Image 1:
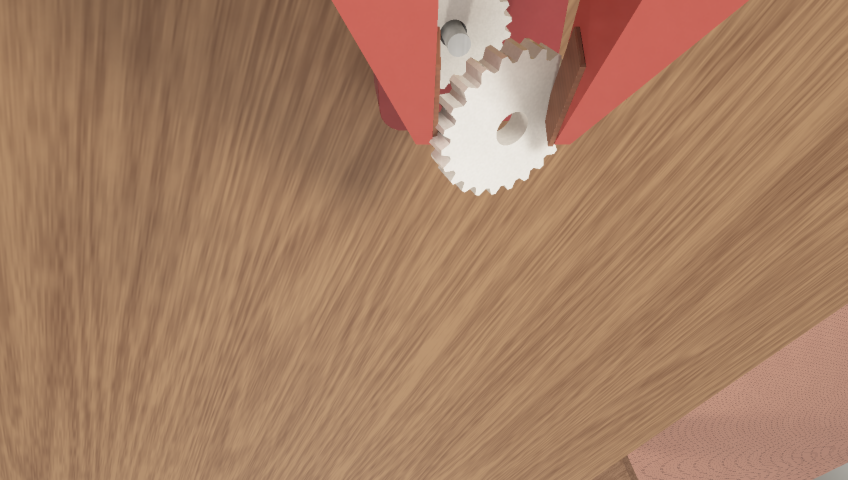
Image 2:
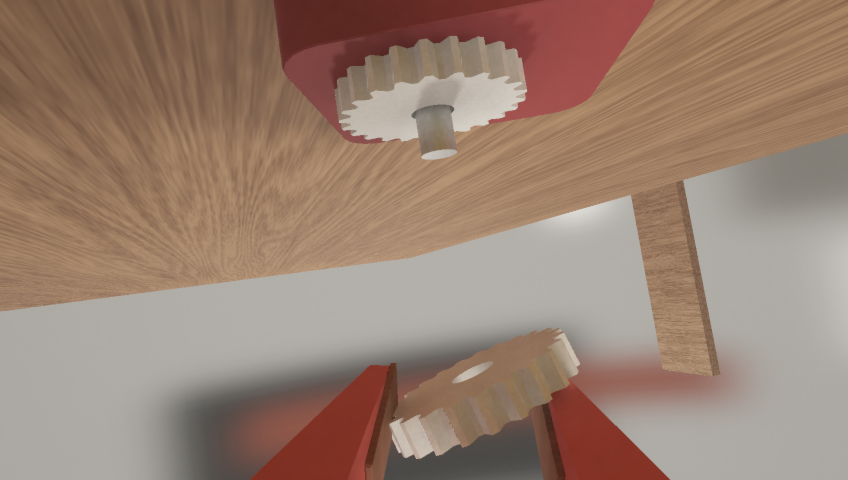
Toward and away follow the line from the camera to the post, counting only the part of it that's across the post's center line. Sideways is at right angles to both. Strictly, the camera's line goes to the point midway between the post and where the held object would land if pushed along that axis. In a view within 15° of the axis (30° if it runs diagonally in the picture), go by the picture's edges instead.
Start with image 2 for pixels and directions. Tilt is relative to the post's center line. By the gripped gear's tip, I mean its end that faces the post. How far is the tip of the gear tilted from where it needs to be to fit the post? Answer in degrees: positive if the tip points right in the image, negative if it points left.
-18°
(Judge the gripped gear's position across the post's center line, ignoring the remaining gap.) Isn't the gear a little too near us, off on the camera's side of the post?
Yes
